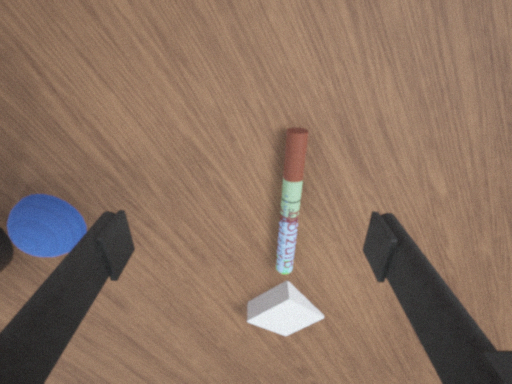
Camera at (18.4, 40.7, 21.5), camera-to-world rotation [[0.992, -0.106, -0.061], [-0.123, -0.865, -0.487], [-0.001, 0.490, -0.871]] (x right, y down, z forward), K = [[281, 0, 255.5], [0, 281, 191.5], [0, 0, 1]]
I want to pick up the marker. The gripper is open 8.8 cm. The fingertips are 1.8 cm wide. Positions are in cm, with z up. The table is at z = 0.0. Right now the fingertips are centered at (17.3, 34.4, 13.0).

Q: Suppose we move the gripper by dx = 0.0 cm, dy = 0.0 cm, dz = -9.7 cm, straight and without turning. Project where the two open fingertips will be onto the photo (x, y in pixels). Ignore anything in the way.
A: (186, 142) and (317, 143)

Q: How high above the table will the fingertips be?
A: 3.3 cm

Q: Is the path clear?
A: Yes.

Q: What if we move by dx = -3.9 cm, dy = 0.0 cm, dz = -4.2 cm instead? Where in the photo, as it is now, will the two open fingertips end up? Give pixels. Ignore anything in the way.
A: (88, 187) and (260, 188)

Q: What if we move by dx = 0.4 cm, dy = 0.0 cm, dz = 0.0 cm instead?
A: (140, 228) and (376, 230)
